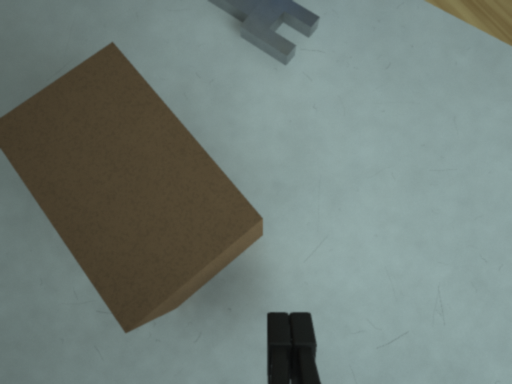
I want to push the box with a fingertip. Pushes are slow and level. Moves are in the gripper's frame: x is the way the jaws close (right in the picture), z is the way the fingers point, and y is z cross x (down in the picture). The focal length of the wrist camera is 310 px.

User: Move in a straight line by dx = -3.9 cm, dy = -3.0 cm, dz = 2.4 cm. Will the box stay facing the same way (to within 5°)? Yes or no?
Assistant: Yes
